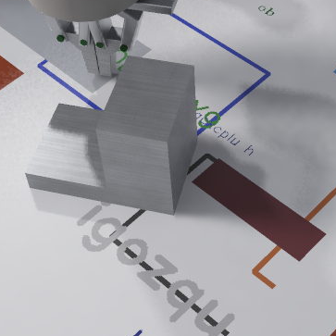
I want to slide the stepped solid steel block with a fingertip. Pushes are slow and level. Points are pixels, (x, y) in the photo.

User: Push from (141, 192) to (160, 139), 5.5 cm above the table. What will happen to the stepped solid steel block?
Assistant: It slides, and turns counterclockwise by about 10° (seen from above).
